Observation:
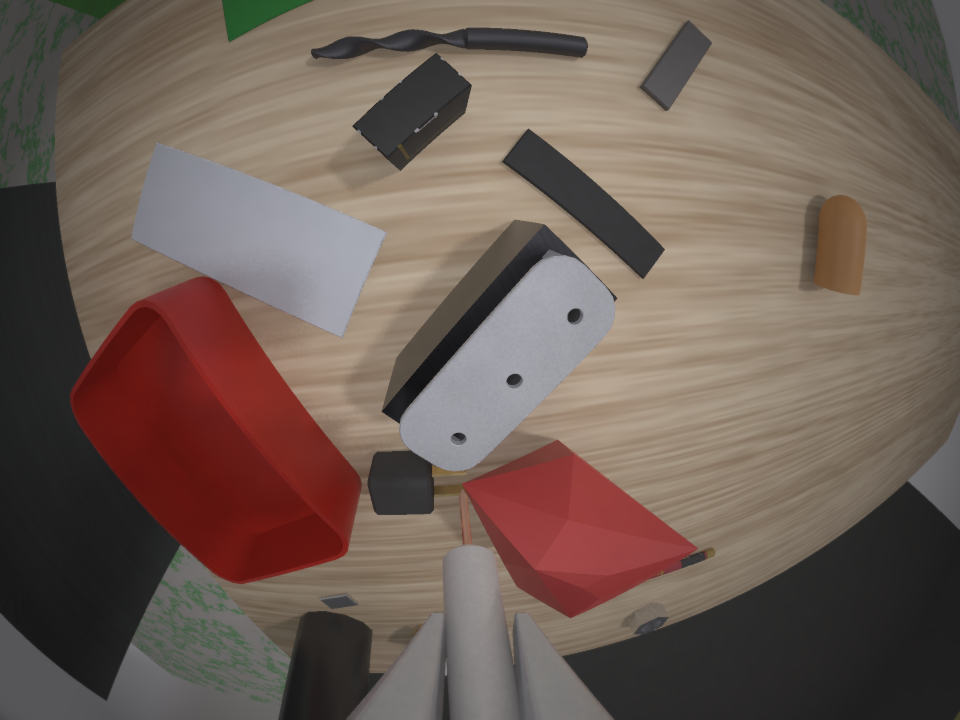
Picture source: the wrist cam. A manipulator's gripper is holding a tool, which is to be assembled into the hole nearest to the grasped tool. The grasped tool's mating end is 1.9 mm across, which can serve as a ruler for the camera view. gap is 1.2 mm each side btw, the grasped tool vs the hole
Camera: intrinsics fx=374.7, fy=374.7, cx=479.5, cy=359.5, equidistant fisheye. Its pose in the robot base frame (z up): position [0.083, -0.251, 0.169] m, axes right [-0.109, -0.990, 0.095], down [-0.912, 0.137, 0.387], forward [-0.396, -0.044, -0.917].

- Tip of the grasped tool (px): [462, 489]
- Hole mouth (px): [458, 439]
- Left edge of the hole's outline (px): [450, 440]
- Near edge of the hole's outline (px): [457, 433]
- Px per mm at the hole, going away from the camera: 2.9
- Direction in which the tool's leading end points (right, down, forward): [-0.09, -0.38, 0.92]
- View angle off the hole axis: 35°
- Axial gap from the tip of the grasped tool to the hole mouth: 19.8 mm
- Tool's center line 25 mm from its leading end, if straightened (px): [470, 575]
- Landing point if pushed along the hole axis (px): [458, 442]

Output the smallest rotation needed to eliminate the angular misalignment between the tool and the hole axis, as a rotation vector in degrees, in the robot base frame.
[0, 0, 0]

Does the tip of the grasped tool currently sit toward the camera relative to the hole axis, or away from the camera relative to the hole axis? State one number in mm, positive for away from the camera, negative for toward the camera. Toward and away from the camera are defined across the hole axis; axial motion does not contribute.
1.0

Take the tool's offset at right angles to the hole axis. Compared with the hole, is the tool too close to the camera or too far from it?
Too far

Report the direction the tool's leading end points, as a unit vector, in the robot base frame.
[0.00, 0.00, -1.00]

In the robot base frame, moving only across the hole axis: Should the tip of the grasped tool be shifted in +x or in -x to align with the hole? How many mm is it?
1.0 mm +x

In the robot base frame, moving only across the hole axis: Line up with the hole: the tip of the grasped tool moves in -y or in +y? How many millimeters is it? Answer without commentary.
0.1 mm -y
